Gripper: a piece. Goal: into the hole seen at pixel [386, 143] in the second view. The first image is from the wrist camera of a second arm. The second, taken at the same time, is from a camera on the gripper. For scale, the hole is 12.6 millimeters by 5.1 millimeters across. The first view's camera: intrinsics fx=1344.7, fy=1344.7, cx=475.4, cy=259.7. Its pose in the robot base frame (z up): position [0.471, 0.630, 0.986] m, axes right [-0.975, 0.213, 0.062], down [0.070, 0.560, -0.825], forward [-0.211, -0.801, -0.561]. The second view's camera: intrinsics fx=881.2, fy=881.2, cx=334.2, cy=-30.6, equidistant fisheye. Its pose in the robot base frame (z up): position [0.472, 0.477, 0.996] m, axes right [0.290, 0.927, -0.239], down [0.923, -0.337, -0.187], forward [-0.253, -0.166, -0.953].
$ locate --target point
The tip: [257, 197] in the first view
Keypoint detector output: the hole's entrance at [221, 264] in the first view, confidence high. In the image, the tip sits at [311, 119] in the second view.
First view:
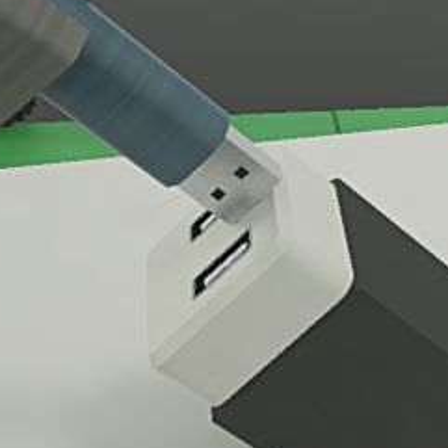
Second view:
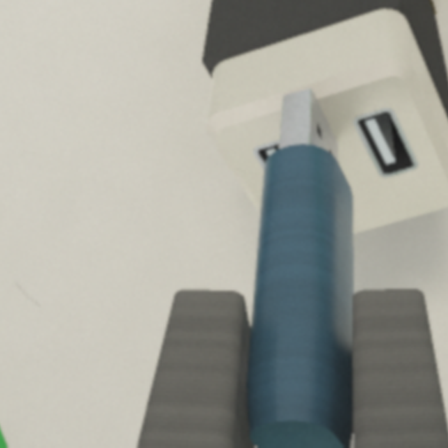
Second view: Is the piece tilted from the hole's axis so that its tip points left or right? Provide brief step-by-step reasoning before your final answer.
Tip at [311, 119]
30 mm back along its center line: [305, 286]
If it were straight, that would be at [312, 283]
The difference has a component of 7.5 px left
At about 8.27 px/mm, that's 7.5 / 8.27 = 0.9 mm
Its rear end leans asin(0.9 / 30) = 2° that way, so its tip points right
=> right
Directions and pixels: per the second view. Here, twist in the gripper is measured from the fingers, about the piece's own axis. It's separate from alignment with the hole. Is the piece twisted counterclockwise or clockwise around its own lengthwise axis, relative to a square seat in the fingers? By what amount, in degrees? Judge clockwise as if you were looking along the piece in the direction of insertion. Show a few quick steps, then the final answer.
Across its tip, its midline runs from [296, 123] to [325, 116]
Square in the fingers, that would run from [295, 120] to [326, 119]
So it's rolled about 17° counterclockwise
=> counterclockwise, 17°
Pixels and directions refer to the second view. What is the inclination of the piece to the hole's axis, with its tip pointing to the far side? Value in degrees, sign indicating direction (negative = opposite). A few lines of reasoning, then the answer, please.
If it were straight, the piece would be seen about 42° from end-on
It's seen about 43° from end-on
Its rear end leans 43 - 42 = 1° to the far side, so its tip points to the near side
=> -1
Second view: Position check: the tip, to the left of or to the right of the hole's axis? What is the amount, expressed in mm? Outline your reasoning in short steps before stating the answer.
Tip at [311, 119], hole at [386, 143]
Gap along the axis ≈ 0.3 mm
Pushed straight in, it lands at [311, 118]
Its miss has a component of 73.8 px left
Scale that way ≈ 6.76 px/mm
Offset = 73.8 / 6.76 = 10.9 mm
=> left, 10.9 mm
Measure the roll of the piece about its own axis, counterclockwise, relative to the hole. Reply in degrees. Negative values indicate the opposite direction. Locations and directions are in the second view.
-2
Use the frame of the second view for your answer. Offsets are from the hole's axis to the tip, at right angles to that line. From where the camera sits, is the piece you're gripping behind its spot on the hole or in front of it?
In front
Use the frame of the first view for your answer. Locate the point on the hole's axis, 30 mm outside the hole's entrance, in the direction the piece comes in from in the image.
[64, 151]
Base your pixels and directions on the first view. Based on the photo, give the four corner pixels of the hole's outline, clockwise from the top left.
[193, 280], [248, 229], [250, 247], [194, 298]
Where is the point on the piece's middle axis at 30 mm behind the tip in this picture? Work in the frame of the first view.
[104, 80]
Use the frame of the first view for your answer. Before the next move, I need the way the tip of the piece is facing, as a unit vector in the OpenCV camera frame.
[0.67, 0.55, 0.50]
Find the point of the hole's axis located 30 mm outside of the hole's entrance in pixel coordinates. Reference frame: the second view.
[402, 304]
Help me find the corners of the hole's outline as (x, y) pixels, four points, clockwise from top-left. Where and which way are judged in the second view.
[356, 120], [388, 110], [415, 166], [384, 175]
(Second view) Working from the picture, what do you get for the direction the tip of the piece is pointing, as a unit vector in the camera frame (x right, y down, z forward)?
[0.00, -0.55, 0.83]
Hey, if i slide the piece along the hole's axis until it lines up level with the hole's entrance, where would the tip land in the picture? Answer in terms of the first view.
[258, 198]
